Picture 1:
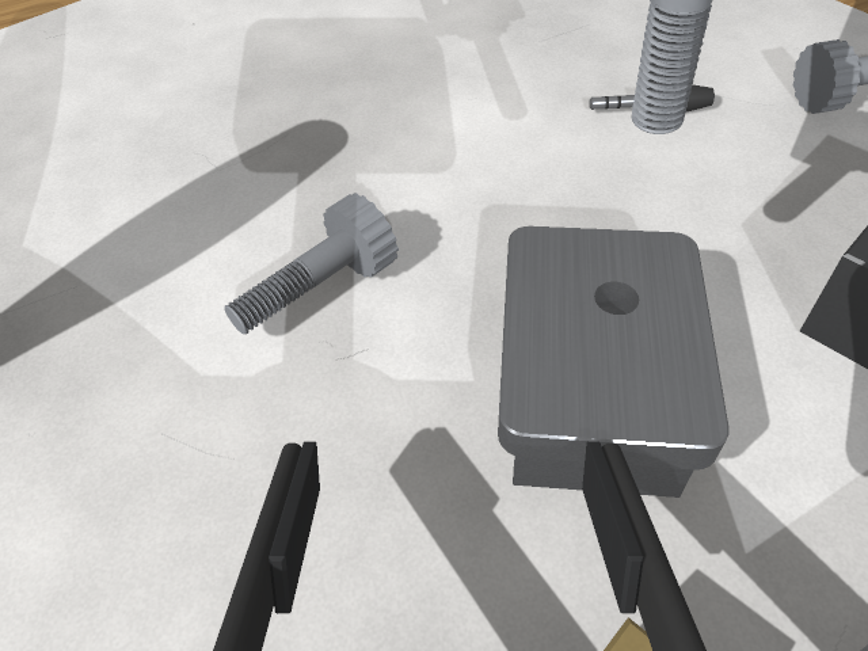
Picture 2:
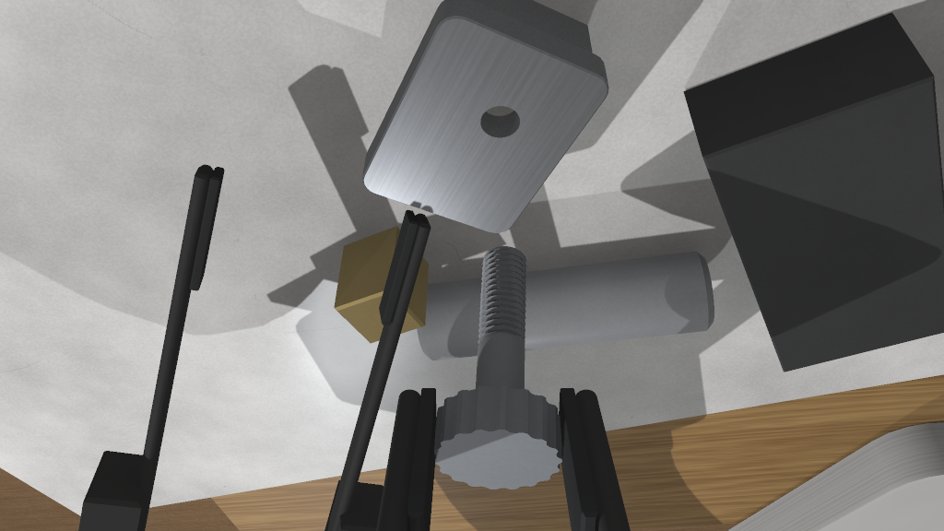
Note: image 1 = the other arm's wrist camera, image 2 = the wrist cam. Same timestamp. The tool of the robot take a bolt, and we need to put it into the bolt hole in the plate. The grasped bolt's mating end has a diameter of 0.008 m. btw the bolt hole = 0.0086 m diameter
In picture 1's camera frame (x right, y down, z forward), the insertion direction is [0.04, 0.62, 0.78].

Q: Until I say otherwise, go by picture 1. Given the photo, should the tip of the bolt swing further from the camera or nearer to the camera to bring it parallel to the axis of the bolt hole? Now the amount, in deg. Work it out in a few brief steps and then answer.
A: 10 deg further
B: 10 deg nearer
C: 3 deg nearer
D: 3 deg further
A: Tip at x=657, y=118
10 mm back along its center line: x=668, y=60
If it were straight, that would be at x=671, y=59
The difference has a component of 1.8 px nearer to the camera
At about 3.93 px/mm, that's 1.8 / 3.93 = 0.5 mm
Its tail end leans asin(0.5 / 10) = 3° that way, so its tip points further from the camera
Answer: C

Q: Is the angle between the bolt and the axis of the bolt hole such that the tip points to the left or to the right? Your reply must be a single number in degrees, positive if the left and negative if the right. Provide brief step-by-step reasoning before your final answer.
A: Tip at x=657, y=118
10 mm back along its center line: x=668, y=60
If it were straight, that would be at x=671, y=59
The difference has a component of 2.0 px to the left
At about 7.31 px/mm, that's 2.0 / 7.31 = 0.3 mm
Its tail end leans asin(0.3 / 10) = 2° that way, so its tip points to the right
Answer: -2

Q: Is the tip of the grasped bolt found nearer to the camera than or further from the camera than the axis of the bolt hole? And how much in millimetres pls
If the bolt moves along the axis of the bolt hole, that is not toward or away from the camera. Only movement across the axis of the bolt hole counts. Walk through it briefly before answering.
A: Picture 1: tip at x=657, y=118, bolt hole at x=616, y=297
Picture 2: tip at x=504, y=259, bolt hole at x=500, y=122
Let g be the gap along the axis, d the offset away from picture 1's camera, and s the offset to the right in picture 1
s ≈ -0.4 mm
In picture 1 it looks 27.7 mm out along the axis: 0.67 g + 0.74 d = 27.7
In picture 2 it looks 24.5 mm out along the axis: 0.61 g - 0.6 d + 0.52 s = 24.5
Solving: g = 40.9 mm, d = 0.4 mm
Answer: further, 0.4 mm

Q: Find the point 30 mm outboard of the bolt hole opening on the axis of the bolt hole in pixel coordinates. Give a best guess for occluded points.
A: x=645, y=177

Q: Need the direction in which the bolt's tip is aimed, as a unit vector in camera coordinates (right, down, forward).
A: [0.08, 0.59, 0.80]

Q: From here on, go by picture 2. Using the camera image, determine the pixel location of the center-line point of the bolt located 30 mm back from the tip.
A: x=499, y=403

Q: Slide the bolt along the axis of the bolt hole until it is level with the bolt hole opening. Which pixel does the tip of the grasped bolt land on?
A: x=500, y=119

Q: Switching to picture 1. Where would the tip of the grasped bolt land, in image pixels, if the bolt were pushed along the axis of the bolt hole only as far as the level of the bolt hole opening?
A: x=615, y=295

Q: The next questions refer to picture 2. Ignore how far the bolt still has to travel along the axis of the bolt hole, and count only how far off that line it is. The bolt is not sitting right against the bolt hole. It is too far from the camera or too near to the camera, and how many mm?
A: Too near to the camera, by 0.7 mm.

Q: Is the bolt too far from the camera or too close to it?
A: Too close to the camera, by 0.7 mm.
